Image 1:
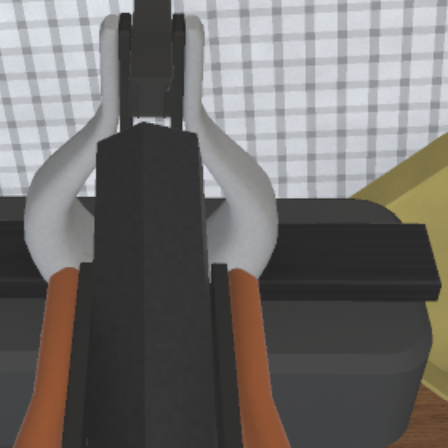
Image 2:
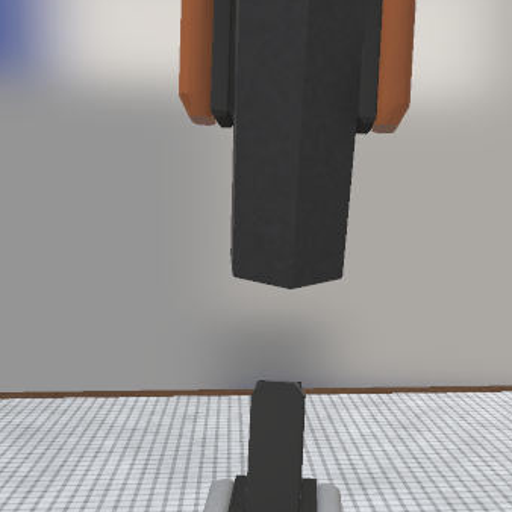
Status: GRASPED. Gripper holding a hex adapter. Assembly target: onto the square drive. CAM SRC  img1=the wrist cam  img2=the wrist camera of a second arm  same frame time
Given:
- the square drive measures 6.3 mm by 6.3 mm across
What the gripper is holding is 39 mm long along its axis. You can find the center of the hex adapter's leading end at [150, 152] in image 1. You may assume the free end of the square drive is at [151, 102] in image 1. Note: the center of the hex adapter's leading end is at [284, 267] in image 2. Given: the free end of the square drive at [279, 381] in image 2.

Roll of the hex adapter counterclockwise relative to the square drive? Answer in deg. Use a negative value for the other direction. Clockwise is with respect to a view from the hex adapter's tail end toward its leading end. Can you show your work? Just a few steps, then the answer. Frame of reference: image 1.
Across its leading end, its midline runs from [101, 156] to [200, 148]
Matched to the square drive, that would run from [100, 152] to [200, 151]
So it's rolled about 8° counterclockwise
Answer: 8
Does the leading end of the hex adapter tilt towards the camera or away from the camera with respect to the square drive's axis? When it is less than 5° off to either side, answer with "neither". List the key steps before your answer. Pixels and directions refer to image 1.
If it were straight, the hex adapter would be seen about 31° from end-on
It's seen about 57° from end-on
Its tail end leans 57 - 31 = 26° away from the camera, so its leading end points towards the camera
Answer: towards
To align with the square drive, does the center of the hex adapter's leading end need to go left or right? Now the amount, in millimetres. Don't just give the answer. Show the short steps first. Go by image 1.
Leading end at [150, 152], square drive at [151, 102]
Gap along the axis ≈ 13.6 mm
Pushed straight on, it lands at [151, 102]
Its miss has a component of 0.0 px right
Scale that way ≈ 7.06 px/mm
Offset = 0.0 / 7.06 = 0.0 mm
Answer: 0.0 mm
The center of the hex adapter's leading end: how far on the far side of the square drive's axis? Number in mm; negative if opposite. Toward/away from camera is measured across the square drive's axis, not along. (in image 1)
0.0
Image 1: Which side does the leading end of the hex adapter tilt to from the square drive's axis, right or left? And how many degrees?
left, 1°
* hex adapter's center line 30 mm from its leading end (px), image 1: [154, 390]
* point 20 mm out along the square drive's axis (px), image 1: [150, 179]
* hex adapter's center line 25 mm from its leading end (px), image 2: [297, 43]
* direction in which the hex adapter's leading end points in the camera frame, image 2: [-0.06, 0.90, 0.43]
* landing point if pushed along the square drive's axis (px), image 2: [279, 381]
